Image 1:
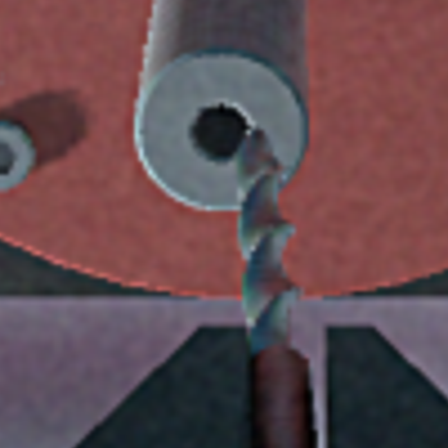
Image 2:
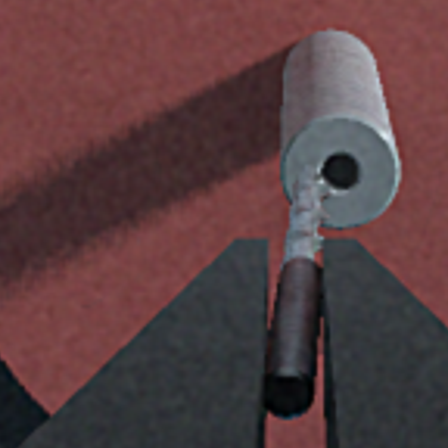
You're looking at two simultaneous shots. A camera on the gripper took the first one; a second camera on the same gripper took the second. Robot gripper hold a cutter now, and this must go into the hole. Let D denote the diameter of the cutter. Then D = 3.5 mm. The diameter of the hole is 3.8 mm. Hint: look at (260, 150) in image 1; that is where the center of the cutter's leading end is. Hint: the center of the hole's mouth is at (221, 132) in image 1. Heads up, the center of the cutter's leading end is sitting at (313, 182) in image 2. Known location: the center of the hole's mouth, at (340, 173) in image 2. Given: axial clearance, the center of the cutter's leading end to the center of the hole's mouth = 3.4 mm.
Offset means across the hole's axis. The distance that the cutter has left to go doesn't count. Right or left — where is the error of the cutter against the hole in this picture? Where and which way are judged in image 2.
Left
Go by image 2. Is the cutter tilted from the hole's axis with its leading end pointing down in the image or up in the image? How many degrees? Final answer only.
Down, 1°
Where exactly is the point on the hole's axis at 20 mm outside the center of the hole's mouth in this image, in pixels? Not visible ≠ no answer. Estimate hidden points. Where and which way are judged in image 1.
(213, 252)
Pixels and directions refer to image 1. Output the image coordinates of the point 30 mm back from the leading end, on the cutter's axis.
(277, 361)
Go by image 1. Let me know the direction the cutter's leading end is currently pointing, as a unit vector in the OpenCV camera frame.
[-0.04, -0.41, 0.91]
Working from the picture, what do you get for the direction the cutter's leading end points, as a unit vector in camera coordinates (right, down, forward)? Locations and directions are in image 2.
[0.04, -0.23, 0.97]
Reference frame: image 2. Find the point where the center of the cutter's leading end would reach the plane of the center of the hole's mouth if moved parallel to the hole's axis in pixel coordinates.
(313, 173)
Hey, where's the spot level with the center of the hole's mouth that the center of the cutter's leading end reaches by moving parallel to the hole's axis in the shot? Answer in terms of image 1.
(260, 132)
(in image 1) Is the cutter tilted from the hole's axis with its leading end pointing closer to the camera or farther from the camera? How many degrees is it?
Closer, 1°
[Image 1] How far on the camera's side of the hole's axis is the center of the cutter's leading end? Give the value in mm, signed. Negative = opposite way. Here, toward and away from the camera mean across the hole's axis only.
0.1
